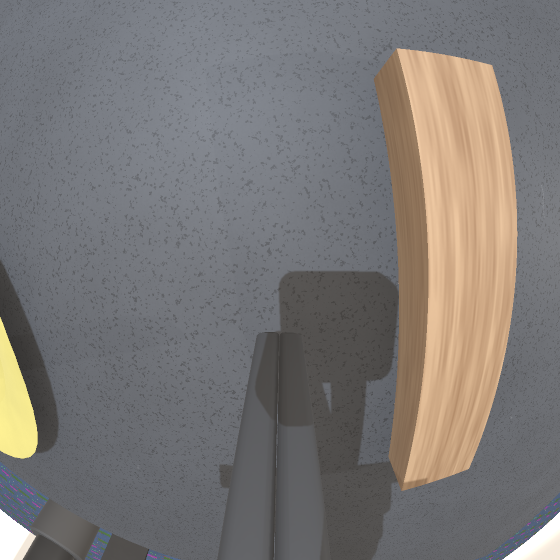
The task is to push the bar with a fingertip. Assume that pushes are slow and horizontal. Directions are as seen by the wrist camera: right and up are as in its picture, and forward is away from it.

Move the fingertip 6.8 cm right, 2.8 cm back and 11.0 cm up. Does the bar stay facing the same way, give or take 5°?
No.
